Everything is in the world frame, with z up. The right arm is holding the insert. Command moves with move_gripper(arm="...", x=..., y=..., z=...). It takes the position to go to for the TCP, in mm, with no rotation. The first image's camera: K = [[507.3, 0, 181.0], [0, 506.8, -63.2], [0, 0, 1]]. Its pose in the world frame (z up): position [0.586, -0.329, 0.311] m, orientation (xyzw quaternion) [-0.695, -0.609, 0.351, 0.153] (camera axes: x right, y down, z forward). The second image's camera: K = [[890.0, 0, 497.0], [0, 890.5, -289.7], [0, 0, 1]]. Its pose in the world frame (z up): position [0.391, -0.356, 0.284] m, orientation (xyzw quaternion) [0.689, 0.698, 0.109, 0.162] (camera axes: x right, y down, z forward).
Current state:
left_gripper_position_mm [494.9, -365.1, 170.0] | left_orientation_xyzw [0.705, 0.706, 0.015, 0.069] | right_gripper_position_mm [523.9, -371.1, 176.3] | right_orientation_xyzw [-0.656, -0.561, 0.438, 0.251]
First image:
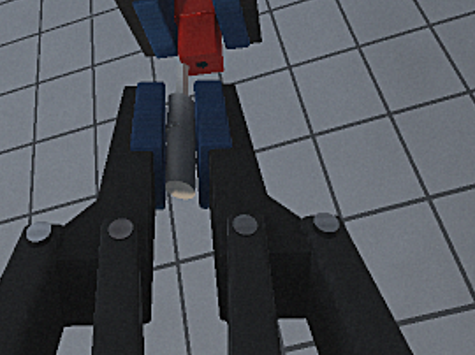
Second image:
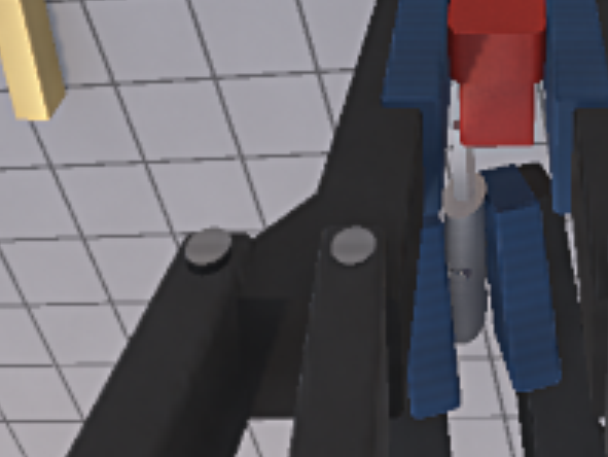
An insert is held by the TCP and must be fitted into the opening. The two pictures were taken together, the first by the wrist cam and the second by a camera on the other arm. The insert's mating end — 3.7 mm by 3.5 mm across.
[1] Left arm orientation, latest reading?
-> [0.705, 0.706, 0.015, 0.069]

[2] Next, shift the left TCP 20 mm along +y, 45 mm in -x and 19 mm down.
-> move_gripper(arm="left", x=449.9, y=-345.1, z=151.0)
